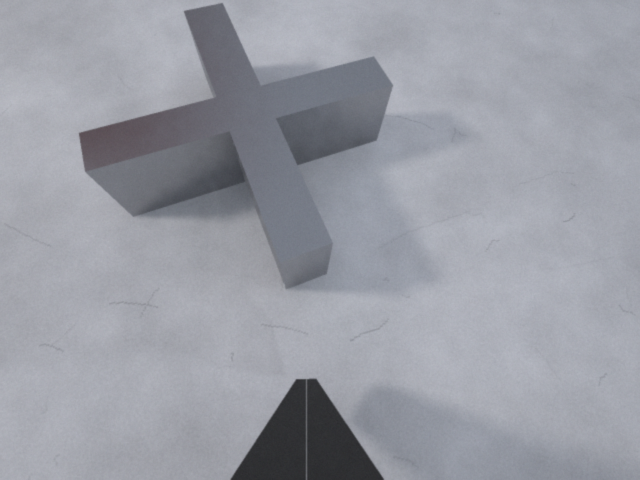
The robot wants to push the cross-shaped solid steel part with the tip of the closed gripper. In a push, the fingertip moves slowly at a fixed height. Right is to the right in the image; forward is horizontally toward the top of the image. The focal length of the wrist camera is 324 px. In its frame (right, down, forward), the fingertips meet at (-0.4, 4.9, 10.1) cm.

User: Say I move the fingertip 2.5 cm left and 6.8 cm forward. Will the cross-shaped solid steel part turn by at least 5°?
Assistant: No
